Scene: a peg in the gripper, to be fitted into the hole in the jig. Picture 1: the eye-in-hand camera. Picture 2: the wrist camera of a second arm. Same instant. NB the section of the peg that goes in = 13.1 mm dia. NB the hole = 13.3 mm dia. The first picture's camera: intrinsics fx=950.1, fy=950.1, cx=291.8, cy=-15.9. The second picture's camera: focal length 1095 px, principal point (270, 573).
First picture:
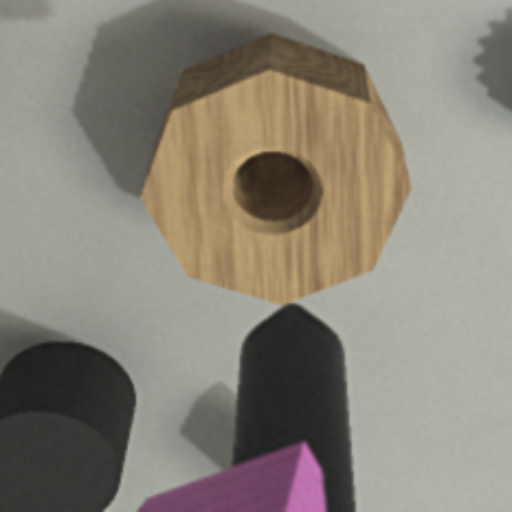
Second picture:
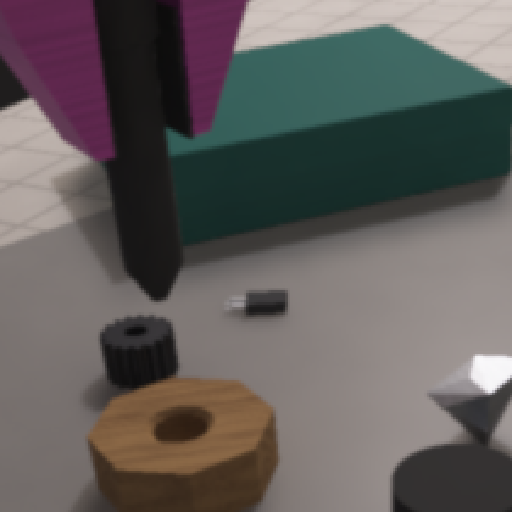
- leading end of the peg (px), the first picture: (292, 315)
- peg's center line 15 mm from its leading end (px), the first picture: (292, 399)
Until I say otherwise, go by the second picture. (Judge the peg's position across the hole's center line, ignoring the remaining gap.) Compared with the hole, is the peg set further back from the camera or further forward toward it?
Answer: Further back
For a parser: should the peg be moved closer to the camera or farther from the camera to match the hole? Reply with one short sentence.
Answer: It should be moved closer to the camera.
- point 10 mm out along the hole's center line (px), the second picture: (173, 386)
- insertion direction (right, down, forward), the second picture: [0.08, 0.77, 0.63]
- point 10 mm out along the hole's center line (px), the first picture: (271, 227)
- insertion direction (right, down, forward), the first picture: [0.00, -0.34, 0.94]
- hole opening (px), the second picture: (179, 423)
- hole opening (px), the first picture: (272, 191)
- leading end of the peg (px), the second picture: (159, 297)
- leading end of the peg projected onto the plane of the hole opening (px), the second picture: (178, 416)
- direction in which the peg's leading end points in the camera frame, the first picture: [0.00, -0.34, 0.94]
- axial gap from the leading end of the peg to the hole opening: 3.0 cm
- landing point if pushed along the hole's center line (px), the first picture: (292, 191)
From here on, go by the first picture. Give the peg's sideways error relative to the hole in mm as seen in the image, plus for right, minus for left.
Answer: +3 mm
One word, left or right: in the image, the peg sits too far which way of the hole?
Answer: right
